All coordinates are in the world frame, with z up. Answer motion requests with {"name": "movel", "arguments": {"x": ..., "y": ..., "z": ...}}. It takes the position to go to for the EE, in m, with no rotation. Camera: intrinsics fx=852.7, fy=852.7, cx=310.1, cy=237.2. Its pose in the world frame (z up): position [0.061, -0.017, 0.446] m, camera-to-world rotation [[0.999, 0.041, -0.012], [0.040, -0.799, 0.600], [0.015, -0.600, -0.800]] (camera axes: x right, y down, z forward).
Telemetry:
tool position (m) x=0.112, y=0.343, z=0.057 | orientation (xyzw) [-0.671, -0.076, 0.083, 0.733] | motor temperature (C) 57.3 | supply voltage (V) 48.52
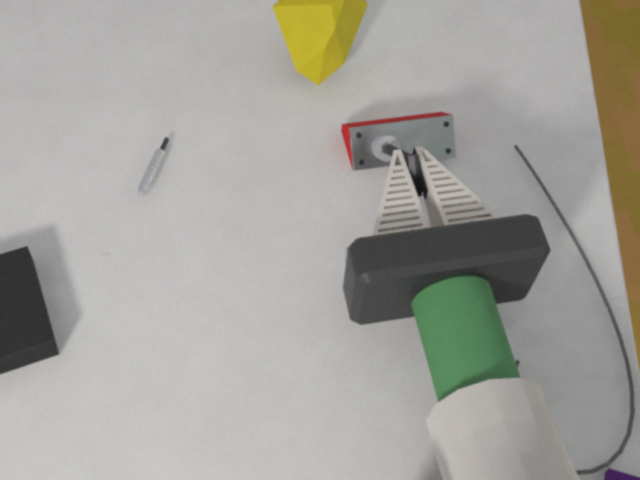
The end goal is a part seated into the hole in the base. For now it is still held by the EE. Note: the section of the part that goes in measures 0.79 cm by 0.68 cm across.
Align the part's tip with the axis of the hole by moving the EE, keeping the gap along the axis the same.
{"name": "movel", "arguments": {"x": 0.112, "y": 0.343, "z": 0.057}}

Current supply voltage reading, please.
48.52 V
